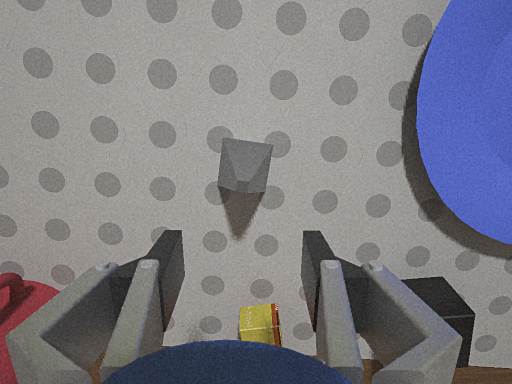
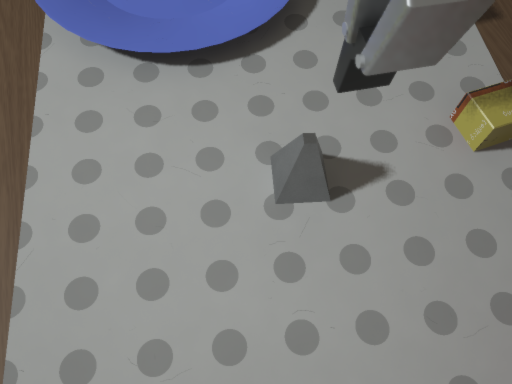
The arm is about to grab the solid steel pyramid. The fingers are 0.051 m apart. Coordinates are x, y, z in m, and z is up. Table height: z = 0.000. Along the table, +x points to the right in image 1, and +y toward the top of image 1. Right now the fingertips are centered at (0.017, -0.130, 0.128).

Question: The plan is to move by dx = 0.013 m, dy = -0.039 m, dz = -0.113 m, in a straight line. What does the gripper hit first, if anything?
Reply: Nothing

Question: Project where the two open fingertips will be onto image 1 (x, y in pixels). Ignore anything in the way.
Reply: (232, 223) and (298, 224)

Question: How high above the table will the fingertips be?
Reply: 0.015 m

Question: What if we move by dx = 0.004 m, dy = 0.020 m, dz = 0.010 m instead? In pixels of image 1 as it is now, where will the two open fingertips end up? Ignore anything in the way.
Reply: (186, 222) and (318, 222)

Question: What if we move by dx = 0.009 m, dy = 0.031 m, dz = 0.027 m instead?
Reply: (188, 212) and (343, 213)

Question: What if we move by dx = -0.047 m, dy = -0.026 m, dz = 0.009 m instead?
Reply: (75, 316) and (193, 317)

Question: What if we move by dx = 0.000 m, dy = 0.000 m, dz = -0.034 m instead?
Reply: (195, 220) and (293, 221)
